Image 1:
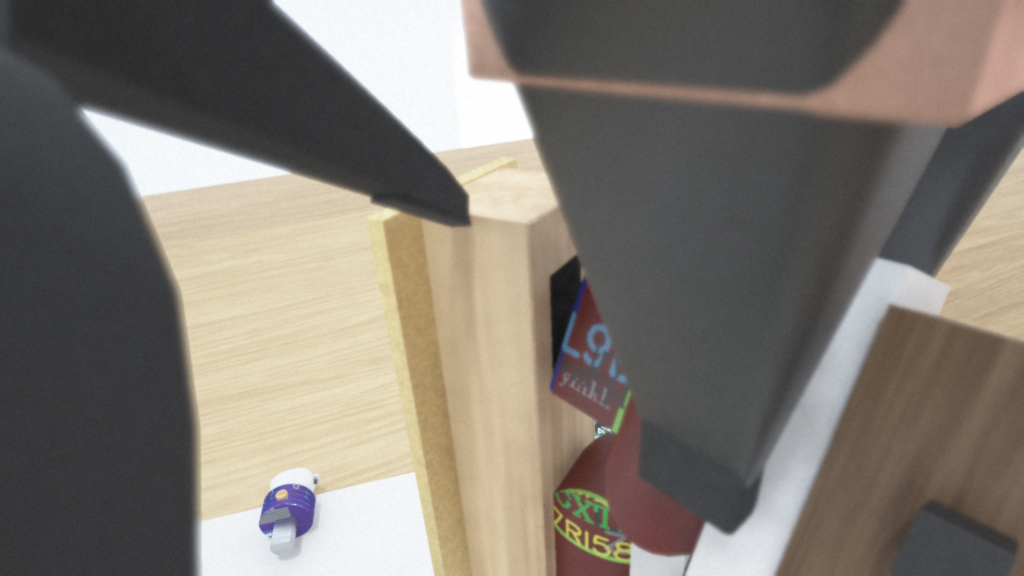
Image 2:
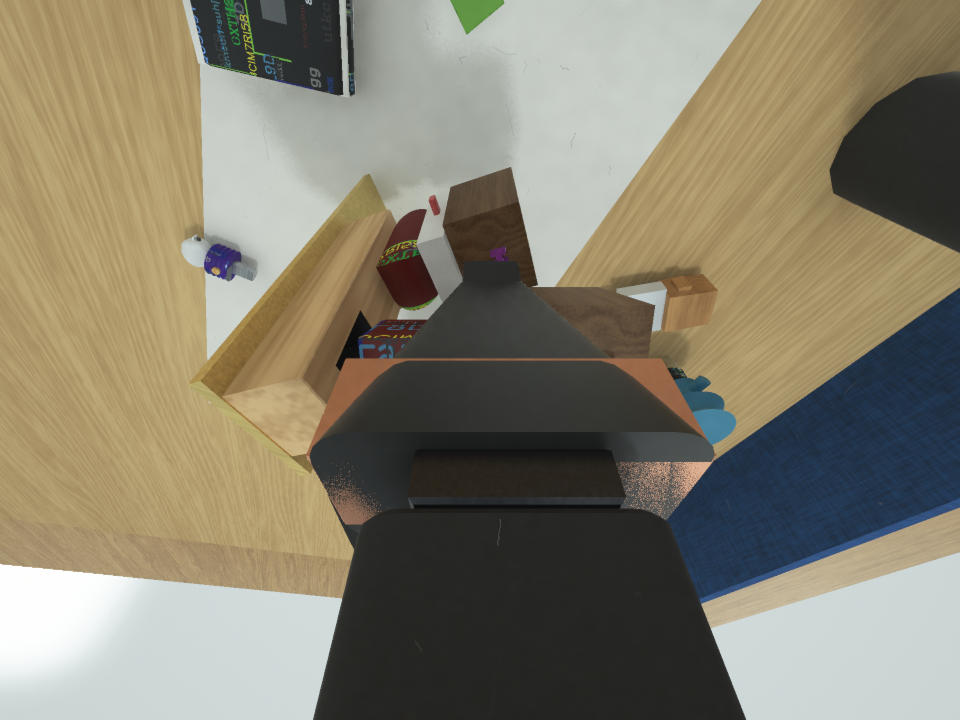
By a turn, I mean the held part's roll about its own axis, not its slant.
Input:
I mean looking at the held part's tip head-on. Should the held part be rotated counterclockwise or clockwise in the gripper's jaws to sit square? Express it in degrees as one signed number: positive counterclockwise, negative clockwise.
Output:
-25.2
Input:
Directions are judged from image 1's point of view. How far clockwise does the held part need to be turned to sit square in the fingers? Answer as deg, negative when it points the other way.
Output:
-25.2
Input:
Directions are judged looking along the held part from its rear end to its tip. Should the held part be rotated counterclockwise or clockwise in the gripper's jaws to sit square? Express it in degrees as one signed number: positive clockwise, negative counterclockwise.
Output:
-25.2
